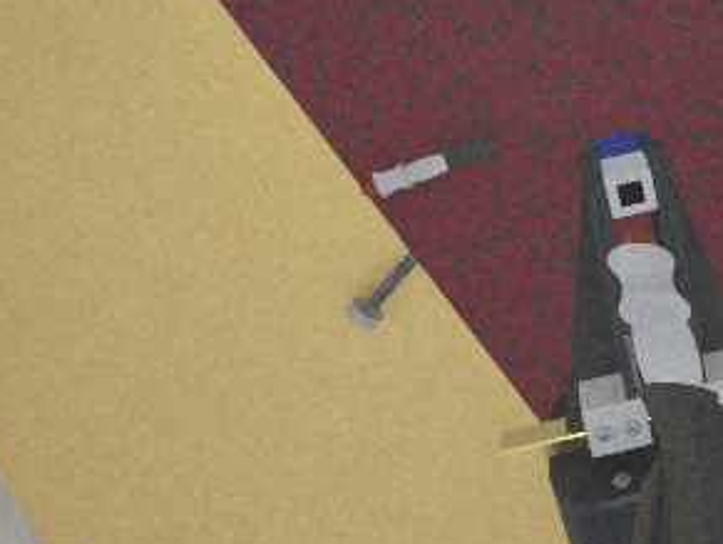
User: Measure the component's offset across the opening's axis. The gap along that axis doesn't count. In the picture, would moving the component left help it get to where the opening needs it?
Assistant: No
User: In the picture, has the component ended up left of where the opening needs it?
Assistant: Yes
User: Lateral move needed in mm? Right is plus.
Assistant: 2.0 mm
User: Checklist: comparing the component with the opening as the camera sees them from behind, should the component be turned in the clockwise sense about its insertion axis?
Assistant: No
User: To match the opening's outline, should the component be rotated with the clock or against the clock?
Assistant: against
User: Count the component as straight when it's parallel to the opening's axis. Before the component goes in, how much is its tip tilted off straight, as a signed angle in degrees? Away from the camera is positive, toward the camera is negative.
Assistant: -5°
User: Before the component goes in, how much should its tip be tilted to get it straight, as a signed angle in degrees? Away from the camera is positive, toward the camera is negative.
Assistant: +5°
